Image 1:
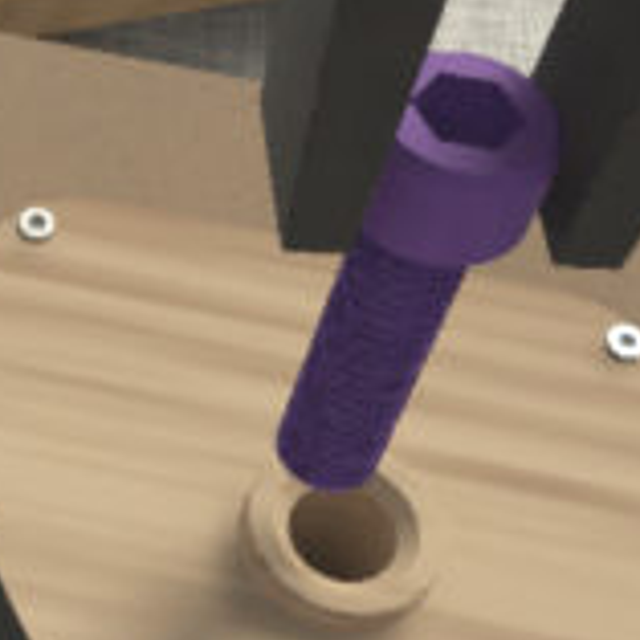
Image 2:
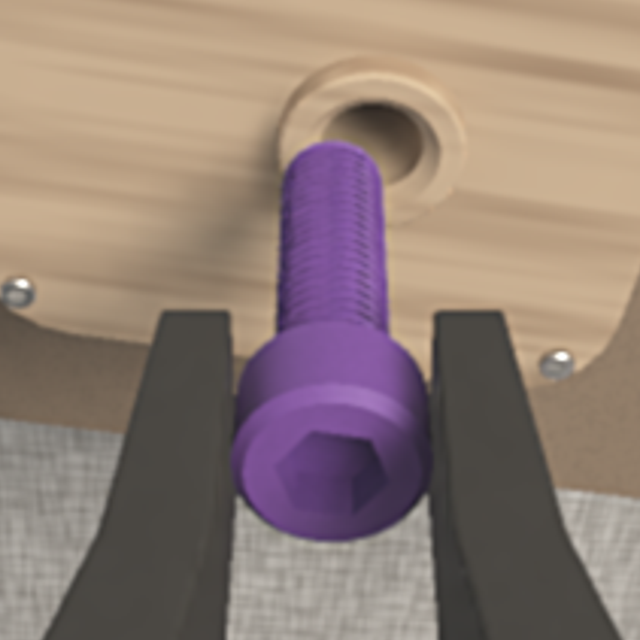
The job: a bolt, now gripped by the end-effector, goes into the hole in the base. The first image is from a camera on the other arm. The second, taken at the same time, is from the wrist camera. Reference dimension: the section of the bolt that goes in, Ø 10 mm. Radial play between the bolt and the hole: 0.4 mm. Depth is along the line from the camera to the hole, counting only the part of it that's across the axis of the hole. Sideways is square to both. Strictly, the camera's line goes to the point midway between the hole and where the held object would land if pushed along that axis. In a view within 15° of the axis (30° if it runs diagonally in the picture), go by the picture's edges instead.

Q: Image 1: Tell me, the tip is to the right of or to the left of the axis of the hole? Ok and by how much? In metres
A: Left, 0.0050 m
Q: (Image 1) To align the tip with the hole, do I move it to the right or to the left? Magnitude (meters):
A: Right, 0.0050 m
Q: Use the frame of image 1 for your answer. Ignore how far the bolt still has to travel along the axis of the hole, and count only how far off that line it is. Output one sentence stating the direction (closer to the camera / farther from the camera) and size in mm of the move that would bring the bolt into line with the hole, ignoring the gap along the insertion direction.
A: Move it 0.6 mm closer to the camera.
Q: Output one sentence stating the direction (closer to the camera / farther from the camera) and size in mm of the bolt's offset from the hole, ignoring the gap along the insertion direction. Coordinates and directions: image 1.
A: The bolt is 0.6 mm farther from the camera.
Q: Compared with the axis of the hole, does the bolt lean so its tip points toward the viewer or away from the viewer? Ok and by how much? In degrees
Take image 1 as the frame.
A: Toward, 6°
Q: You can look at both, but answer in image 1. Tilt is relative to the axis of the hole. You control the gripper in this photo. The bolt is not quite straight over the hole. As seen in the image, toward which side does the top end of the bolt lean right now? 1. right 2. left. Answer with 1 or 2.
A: 2
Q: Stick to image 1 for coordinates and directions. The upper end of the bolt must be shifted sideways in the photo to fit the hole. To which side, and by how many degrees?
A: Right, 4°
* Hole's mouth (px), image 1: (346, 525)
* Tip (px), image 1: (325, 451)
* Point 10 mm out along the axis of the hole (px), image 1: (375, 477)
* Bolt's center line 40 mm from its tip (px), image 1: (449, 154)
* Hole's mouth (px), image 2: (371, 156)
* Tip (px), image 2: (332, 183)
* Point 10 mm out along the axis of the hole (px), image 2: (373, 216)
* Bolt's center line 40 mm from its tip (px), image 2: (332, 435)
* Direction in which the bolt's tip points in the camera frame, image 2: [0.00, -0.58, 0.82]
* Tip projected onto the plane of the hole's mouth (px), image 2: (332, 131)
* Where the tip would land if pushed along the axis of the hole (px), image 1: (302, 495)
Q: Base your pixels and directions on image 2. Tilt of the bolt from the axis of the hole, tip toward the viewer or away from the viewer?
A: Away
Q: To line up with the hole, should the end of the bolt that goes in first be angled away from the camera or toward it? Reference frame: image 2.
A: toward
